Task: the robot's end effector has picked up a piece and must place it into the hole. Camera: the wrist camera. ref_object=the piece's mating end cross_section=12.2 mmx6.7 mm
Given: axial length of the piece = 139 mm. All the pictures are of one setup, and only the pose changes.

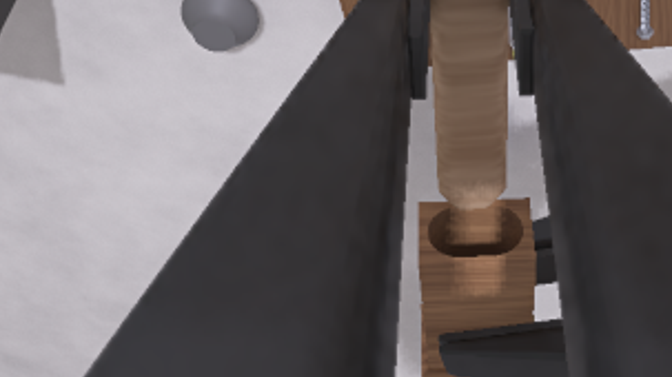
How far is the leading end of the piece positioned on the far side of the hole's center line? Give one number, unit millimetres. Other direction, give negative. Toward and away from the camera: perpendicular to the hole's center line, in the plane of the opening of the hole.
6.6
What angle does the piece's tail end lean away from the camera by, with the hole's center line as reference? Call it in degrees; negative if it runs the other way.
4.3
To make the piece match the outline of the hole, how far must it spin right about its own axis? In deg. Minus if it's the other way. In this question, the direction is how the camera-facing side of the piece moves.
-2.9
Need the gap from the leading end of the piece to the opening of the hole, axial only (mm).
0.3 mm

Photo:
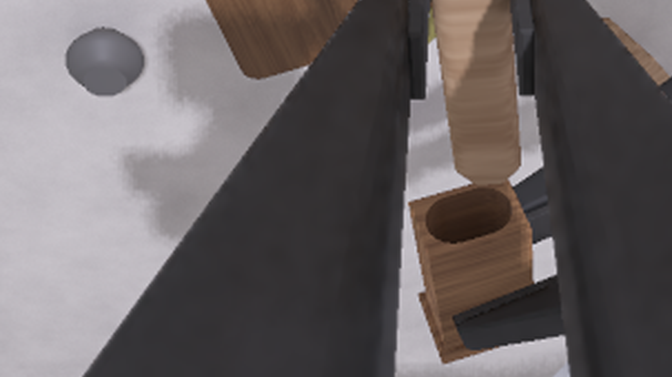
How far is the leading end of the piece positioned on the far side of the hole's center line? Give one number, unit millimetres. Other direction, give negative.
1.5
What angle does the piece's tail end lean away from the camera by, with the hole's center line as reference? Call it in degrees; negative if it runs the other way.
-0.2
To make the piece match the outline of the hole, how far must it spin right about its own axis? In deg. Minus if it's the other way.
16.7
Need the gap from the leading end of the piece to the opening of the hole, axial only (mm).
9.8 mm
